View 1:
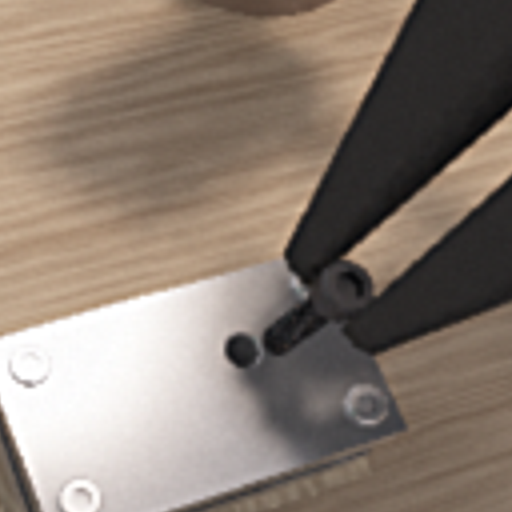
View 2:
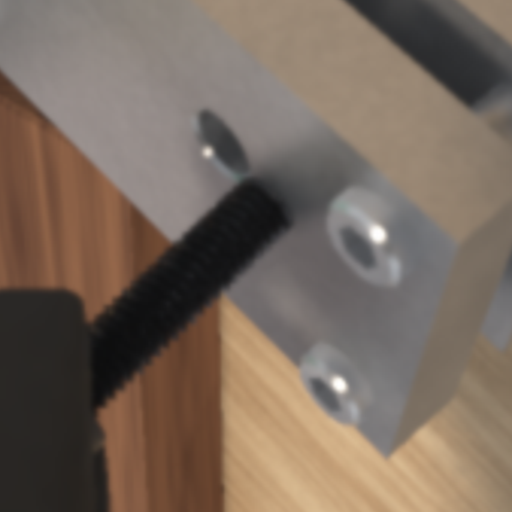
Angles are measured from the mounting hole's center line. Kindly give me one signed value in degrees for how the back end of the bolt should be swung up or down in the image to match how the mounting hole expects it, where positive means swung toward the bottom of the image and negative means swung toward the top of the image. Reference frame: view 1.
-3°
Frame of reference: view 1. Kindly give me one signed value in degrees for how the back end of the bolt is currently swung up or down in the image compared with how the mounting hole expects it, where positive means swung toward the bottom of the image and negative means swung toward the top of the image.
+3°
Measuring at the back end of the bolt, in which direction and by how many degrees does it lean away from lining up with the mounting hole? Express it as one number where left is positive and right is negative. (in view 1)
-6°
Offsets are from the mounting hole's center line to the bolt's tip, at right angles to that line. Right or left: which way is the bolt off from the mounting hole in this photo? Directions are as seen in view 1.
It's off to the right.
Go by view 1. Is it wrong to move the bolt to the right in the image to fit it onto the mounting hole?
Yes
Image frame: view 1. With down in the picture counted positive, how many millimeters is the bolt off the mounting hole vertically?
-2 mm
